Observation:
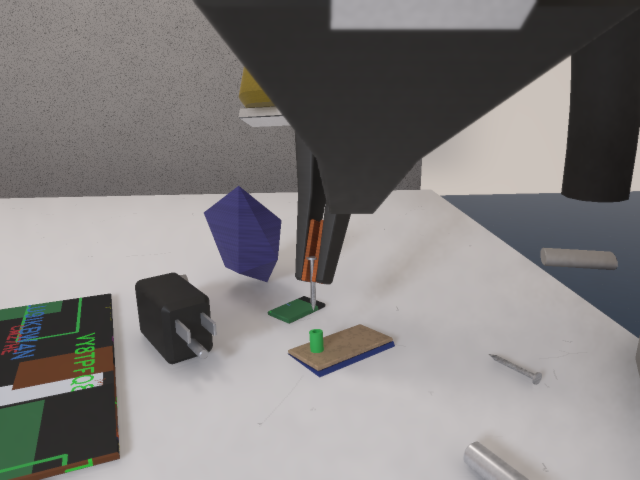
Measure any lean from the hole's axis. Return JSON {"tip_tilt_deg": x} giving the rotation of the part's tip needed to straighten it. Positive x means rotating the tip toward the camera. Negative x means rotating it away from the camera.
{"tip_tilt_deg": -6}
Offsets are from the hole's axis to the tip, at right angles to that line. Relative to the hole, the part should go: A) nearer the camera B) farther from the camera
A
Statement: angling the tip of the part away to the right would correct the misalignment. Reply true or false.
true
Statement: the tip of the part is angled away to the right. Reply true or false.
false
